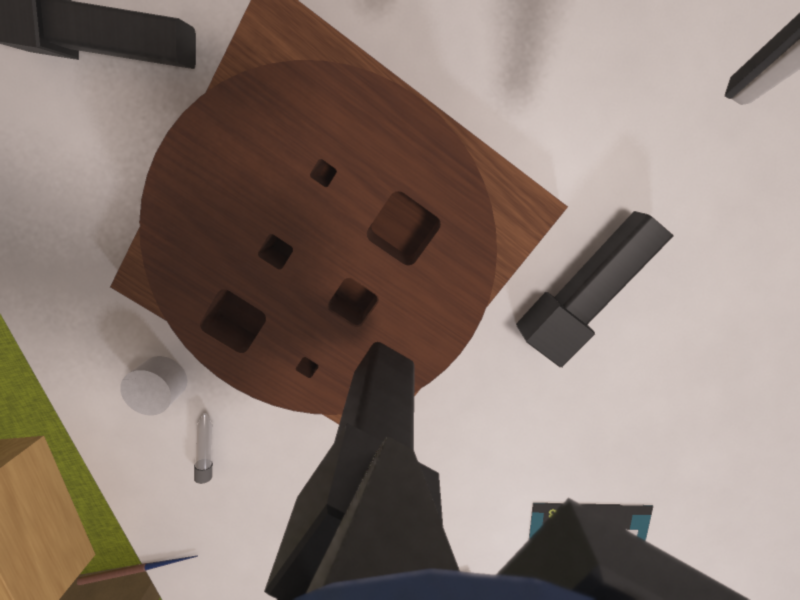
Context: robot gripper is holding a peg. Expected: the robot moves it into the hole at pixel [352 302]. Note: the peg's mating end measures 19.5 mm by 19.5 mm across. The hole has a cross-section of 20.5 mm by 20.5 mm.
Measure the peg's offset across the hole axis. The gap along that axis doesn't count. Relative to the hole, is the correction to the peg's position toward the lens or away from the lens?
Toward the lens
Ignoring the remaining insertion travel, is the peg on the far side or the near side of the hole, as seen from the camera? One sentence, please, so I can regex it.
It is on the far side.
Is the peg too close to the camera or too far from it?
Too far
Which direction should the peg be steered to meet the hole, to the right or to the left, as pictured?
It should be steered to the left.
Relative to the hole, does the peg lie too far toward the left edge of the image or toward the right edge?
It lies too far toward the right edge.
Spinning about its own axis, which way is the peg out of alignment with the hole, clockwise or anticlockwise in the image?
It's out anticlockwise.
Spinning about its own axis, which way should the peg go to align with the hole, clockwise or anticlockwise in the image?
It should go clockwise.
